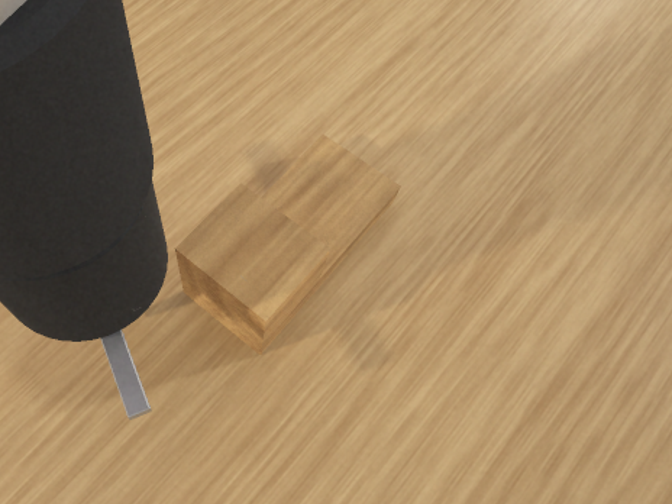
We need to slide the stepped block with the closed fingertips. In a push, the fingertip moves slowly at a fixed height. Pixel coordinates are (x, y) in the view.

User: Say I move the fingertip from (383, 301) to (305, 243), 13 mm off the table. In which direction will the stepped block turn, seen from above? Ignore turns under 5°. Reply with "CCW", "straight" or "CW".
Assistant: CCW
